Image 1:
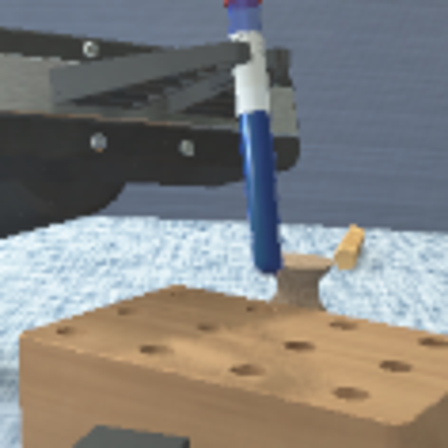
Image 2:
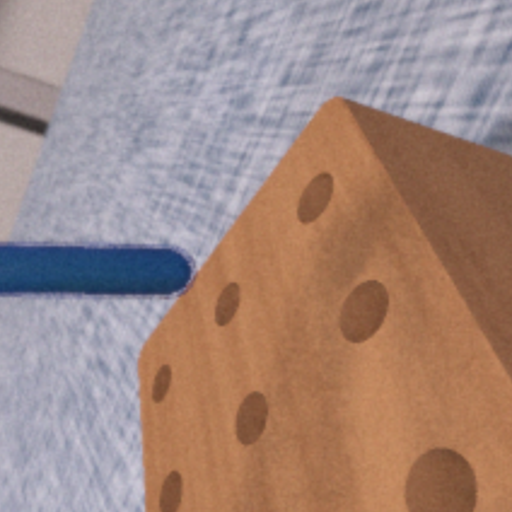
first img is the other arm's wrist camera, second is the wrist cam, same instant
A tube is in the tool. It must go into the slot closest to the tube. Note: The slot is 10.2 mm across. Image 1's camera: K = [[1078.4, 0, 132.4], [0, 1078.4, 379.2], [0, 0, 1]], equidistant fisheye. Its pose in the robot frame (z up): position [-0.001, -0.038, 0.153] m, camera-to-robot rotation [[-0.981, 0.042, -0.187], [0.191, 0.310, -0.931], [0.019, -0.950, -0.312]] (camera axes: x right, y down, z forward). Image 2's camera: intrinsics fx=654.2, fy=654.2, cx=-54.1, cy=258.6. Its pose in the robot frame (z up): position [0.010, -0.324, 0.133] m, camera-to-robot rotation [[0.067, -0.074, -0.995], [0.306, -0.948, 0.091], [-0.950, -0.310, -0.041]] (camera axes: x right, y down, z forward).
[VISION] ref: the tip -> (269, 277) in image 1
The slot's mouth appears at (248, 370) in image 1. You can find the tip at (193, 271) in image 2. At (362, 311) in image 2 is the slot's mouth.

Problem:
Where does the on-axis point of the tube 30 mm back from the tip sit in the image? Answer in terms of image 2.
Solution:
(8, 269)

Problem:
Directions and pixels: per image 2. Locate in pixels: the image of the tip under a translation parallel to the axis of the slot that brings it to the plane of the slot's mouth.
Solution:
(339, 320)

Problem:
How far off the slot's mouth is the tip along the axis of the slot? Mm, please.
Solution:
25 mm

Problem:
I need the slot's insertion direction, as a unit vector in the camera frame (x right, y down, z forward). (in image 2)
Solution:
[0.95, 0.31, 0.04]

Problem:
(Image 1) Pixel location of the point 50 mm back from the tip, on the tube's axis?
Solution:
(252, 94)

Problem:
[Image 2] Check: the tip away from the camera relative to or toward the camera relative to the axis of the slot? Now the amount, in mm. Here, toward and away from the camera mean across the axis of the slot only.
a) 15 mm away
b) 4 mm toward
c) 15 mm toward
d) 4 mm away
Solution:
d

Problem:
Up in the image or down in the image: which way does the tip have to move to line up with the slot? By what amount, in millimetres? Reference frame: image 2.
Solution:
up, 2 mm

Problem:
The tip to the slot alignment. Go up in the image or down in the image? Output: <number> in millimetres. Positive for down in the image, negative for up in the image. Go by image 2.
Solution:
-2

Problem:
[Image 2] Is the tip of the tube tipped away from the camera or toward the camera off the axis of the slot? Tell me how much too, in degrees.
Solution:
away, 6°

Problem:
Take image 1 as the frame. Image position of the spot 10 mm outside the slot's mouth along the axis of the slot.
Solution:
(250, 335)

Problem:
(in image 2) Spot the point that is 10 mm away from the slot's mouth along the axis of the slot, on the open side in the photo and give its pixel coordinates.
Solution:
(302, 291)

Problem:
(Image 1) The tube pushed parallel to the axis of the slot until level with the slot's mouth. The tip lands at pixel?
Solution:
(264, 368)

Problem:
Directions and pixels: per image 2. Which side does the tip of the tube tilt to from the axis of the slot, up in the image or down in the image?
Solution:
up

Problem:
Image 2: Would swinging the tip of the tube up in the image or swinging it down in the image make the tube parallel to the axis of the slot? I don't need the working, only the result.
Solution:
down

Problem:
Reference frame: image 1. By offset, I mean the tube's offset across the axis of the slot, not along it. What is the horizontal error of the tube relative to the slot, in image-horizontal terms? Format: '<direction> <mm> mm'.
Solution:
right 4 mm

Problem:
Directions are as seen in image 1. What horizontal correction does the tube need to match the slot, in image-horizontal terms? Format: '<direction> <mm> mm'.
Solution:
left 4 mm
